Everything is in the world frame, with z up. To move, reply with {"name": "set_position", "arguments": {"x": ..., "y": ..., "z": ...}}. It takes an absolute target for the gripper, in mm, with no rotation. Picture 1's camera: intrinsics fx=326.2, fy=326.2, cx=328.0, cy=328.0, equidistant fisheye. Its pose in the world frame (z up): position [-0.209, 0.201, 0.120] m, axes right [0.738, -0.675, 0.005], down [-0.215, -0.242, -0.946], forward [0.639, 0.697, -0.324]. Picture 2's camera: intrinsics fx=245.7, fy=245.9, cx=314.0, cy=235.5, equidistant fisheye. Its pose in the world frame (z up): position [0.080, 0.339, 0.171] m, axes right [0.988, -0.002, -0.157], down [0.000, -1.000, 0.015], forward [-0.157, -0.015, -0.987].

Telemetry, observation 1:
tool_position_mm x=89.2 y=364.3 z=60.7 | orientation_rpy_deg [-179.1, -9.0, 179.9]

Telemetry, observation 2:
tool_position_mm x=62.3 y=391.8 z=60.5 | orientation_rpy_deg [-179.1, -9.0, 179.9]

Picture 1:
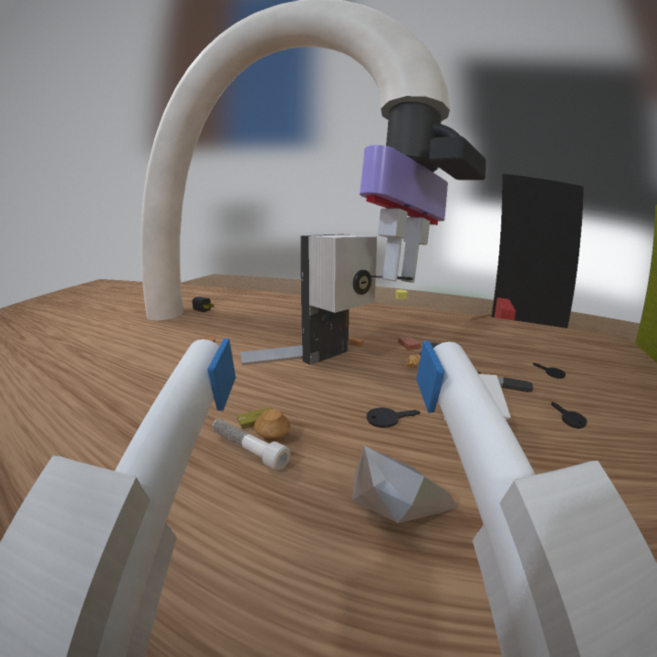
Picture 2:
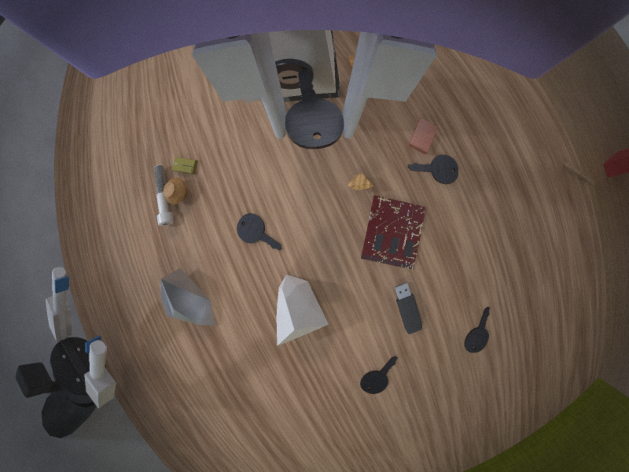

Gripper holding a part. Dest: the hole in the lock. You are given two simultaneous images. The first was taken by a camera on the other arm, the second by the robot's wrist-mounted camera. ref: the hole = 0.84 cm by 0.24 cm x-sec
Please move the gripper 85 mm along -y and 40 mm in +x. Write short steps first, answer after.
Now at x=62.3 y=391.8 z=60.5
Move by x=40.0 y=-85.0 z=0.0
x: 62.3 + 40.0 = 102.3
y: 391.8 - 85.0 = 306.8
z: 60.5 + 0.0 = 60.5
Answer: {"name": "set_position", "arguments": {"x": 102.3, "y": 306.8, "z": 60.5}}
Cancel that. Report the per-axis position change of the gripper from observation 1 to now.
x=-26.9 y=27.5 z=-0.2
